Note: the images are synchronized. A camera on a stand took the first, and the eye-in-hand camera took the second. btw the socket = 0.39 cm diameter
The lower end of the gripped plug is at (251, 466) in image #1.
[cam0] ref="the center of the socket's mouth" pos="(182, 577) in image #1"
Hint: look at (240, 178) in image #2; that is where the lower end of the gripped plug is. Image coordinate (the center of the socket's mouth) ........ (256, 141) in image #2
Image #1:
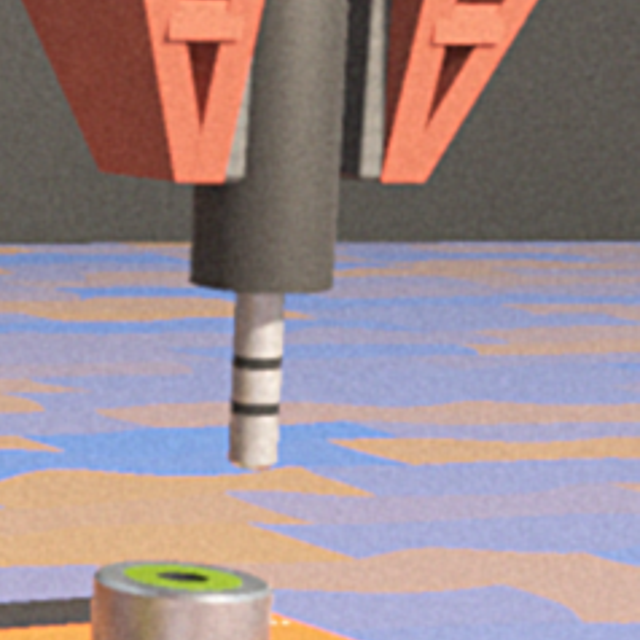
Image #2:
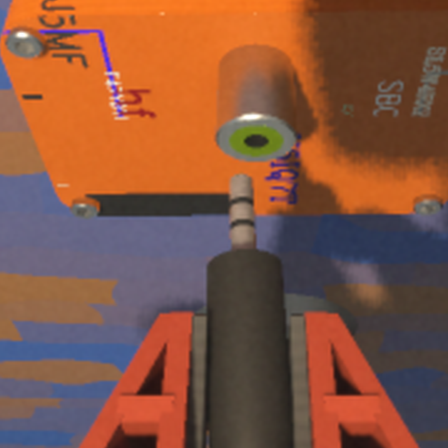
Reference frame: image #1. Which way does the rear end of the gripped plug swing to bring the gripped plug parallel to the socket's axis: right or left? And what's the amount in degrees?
1 degree right

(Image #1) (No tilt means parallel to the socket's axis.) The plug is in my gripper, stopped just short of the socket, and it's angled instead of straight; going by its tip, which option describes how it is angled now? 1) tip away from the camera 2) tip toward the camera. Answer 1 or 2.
1

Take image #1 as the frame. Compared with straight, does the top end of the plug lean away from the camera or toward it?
toward

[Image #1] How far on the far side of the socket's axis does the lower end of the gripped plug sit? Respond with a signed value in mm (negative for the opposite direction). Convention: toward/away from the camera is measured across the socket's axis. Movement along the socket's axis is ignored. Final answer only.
-1.9
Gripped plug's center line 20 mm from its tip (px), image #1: (264, 204)
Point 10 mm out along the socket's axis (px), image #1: (190, 450)
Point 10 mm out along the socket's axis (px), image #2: (256, 196)
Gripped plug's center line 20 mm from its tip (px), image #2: (246, 310)
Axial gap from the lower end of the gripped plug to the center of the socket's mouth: 9.4 mm
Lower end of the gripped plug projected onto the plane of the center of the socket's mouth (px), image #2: (241, 125)
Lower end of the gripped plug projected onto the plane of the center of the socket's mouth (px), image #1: (243, 587)

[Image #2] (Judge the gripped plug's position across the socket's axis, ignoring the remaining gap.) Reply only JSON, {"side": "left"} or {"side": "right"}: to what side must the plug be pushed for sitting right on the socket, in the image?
{"side": "right"}
